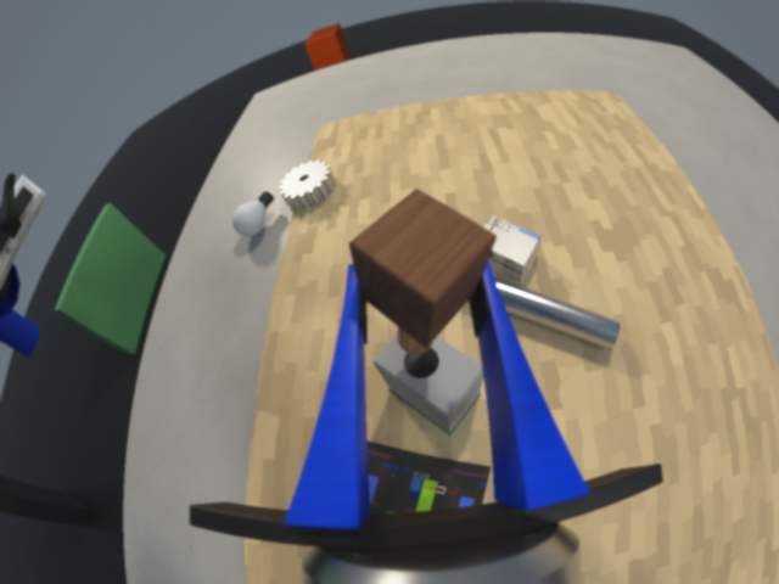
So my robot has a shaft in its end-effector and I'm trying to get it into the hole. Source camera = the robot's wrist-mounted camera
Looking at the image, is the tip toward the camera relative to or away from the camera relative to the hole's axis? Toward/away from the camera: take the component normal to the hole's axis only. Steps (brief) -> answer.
Tip at (415, 337), hole at (421, 361)
Gap along the axis ≈ 18.4 mm
Pushed straight in, it lands at (420, 355)
Its miss has a component of 6.5 px away from the camera
Scale that way ≈ 2.05 px/mm
Offset = 6.5 / 2.05 = 3.2 mm
=> away
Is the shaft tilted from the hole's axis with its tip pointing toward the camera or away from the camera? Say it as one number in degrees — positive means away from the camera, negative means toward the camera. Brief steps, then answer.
Tip at (415, 337)
50 mm back along its center line: (422, 264)
If it were straight, that would be at (392, 258)
The difference has a component of 12.4 px toward the camera
At about 2.88 px/mm, that's 12.4 / 2.88 = 4.3 mm
Its tail end leans asin(4.3 / 50) = 5° that way, so its tip points away from the camera
=> 5
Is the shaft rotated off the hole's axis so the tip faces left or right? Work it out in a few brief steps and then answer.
Tip at (415, 337)
50 mm back along its center line: (422, 264)
If it were straight, that would be at (392, 258)
The difference has a component of 26.4 px right
At about 3.73 px/mm, that's 26.4 / 3.73 = 7.1 mm
Its tail end leans asin(7.1 / 50) = 8° that way, so its tip points left
=> left
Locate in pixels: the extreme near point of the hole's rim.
(425, 377)
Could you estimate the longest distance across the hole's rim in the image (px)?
36 px
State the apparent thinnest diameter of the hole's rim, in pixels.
33 px
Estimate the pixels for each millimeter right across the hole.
2.3
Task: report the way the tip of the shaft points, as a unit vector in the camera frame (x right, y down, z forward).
[0.03, 0.51, 0.86]
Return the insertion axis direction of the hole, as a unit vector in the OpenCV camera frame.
[0.19, 0.55, 0.82]
